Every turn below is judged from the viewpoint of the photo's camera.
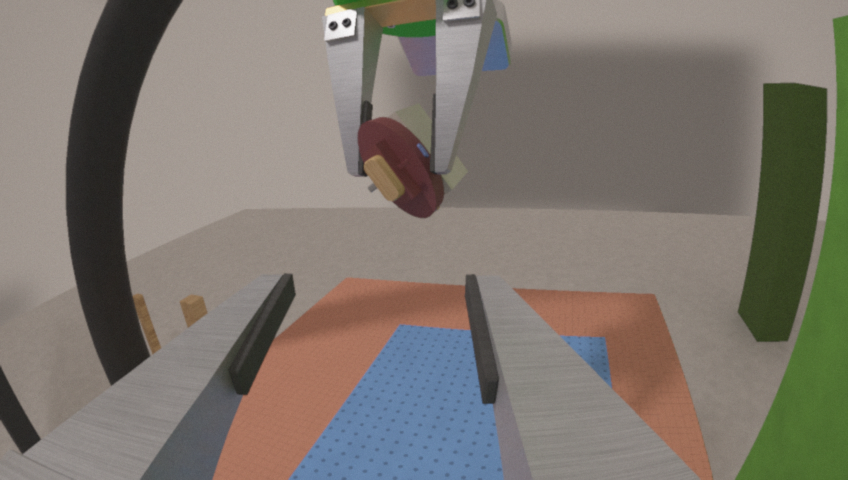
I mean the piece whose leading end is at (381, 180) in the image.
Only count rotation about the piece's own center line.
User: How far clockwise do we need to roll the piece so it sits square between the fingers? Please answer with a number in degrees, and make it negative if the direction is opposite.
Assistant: +31
